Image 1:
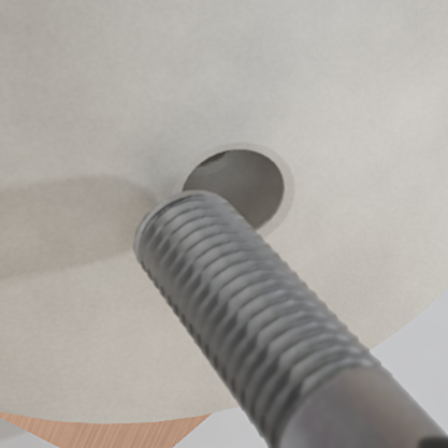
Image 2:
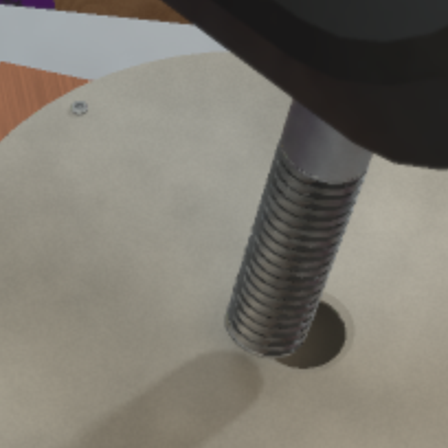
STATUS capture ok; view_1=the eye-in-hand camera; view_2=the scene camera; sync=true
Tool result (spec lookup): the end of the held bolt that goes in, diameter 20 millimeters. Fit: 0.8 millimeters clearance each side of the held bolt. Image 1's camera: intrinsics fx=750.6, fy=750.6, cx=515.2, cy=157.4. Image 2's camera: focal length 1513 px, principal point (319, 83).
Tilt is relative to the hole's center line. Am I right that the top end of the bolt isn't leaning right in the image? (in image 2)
No
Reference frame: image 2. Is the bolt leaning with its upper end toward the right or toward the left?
Its upper end is leaning toward the right.
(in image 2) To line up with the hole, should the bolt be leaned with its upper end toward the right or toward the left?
Its upper end should be leaned toward the left.
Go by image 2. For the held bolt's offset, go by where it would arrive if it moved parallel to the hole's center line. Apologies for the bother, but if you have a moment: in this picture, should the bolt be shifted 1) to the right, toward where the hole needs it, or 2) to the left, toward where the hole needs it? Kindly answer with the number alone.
1
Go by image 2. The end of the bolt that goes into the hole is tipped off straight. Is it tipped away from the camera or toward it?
toward
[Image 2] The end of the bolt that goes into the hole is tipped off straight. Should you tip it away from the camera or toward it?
away
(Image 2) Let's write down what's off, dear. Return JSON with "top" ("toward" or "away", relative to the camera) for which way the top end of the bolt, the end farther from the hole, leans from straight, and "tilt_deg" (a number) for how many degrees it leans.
{"top": "away", "tilt_deg": 5}
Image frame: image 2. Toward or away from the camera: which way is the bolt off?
Toward the camera
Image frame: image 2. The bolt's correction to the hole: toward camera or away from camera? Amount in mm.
Away from camera, 9 mm.
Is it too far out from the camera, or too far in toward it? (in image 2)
Too far in toward the camera, 9 mm.
